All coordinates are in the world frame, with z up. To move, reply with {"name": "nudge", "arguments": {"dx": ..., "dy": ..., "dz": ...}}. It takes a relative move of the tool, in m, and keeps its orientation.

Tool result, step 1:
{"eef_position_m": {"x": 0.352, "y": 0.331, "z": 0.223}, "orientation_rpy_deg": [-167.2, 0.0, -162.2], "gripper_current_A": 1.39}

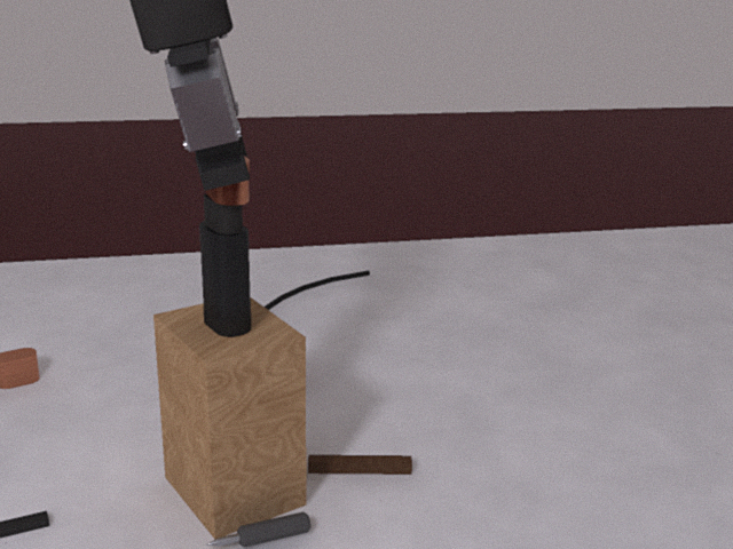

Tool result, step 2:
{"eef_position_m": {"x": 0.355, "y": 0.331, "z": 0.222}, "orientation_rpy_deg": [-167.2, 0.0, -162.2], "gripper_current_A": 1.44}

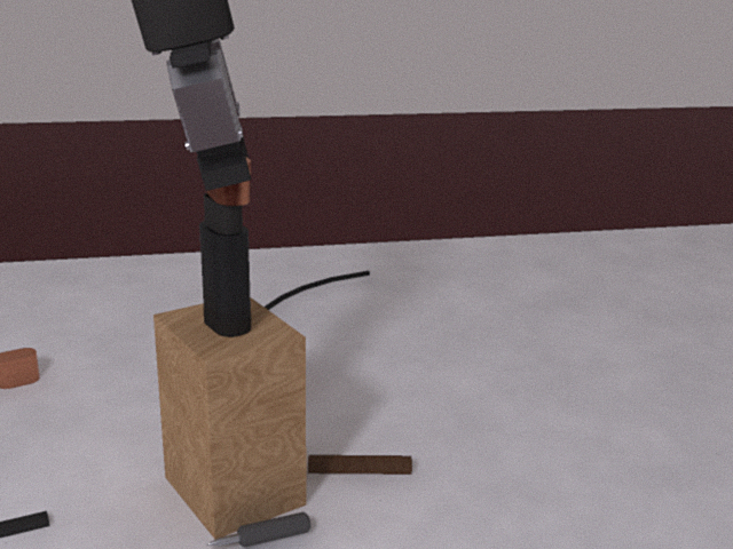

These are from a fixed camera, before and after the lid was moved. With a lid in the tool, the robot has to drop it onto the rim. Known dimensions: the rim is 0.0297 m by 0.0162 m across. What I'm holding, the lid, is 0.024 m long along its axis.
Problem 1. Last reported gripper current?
1.44 A
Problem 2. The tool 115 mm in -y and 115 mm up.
{"name": "nudge", "arguments": {"dx": 0.000, "dy": -0.115, "dz": 0.115}}
